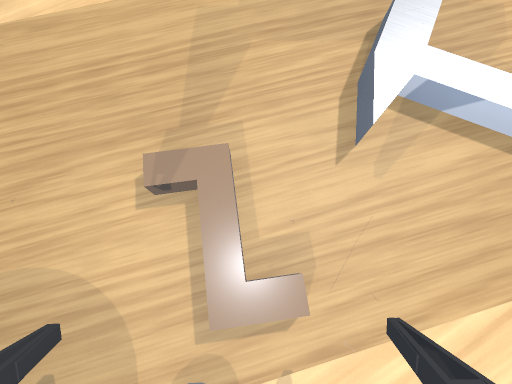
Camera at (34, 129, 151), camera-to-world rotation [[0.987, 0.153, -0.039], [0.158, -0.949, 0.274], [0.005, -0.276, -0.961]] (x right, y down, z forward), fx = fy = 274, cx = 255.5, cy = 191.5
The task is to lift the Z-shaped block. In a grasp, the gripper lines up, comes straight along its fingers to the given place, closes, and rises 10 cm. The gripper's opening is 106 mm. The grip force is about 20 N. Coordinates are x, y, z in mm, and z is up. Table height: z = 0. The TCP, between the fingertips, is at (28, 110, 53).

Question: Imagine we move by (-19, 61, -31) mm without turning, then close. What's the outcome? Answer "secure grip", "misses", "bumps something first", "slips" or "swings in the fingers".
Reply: misses

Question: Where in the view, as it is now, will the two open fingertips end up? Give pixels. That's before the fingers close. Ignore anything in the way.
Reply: (110, 177) and (323, 174)

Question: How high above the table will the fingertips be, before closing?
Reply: 22 mm

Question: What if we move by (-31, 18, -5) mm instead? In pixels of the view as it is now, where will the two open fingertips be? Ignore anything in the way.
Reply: (4, 259) and (295, 254)

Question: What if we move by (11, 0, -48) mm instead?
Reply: (148, 314) and (364, 310)

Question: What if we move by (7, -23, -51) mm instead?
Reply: (130, 363) and (351, 359)

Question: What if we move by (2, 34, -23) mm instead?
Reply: (127, 237) and (368, 233)

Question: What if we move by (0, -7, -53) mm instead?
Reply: (127, 323) and (337, 319)

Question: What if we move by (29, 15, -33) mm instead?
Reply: (185, 290) and (418, 286)

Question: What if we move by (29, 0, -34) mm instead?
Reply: (177, 326) and (418, 322)
